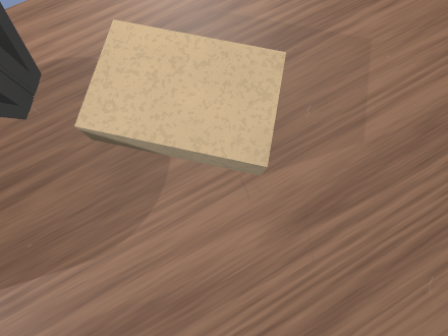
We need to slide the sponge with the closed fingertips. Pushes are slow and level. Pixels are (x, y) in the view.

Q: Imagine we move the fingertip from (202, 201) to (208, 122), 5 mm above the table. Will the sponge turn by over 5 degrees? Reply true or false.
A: true
